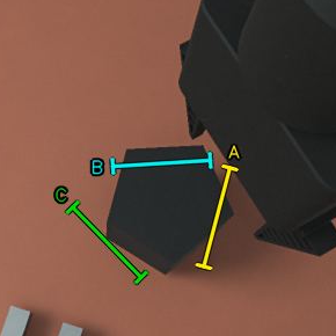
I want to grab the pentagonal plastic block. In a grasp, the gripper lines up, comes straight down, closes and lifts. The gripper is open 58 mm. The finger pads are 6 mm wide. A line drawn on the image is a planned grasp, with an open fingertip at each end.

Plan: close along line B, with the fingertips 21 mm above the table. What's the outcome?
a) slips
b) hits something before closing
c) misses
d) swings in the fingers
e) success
e
